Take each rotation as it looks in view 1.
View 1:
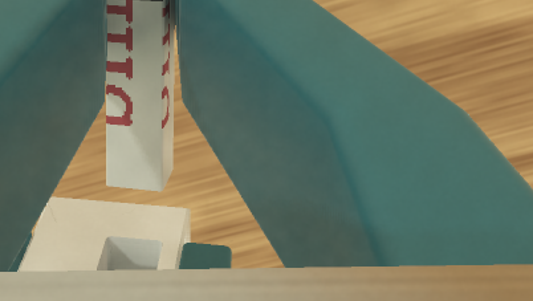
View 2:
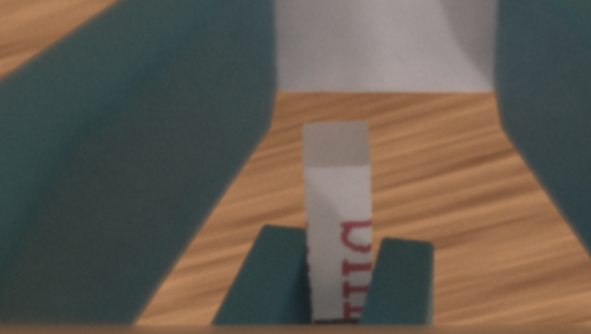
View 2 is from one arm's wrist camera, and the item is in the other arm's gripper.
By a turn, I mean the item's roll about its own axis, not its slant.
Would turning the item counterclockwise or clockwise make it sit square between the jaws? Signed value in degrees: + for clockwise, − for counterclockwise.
-12.9
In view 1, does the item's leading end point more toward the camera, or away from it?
Away
